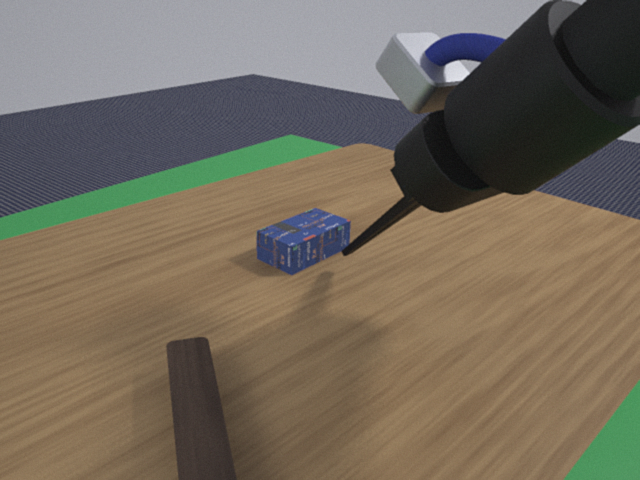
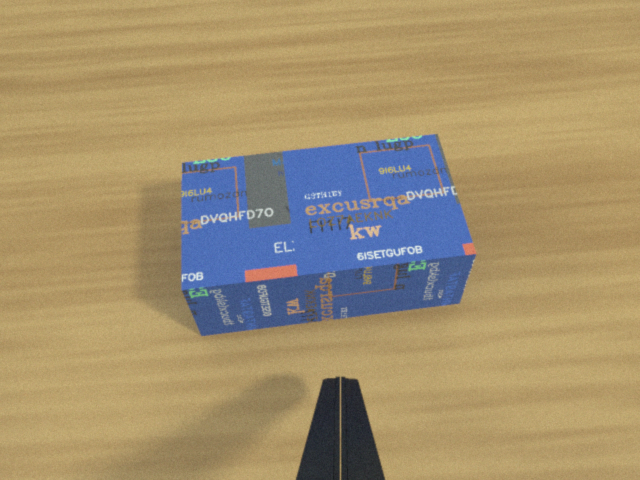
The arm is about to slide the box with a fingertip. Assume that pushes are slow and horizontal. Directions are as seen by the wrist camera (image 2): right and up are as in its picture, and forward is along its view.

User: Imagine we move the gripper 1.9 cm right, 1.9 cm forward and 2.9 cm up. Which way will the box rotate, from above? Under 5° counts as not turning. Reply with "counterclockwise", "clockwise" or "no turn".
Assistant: counterclockwise
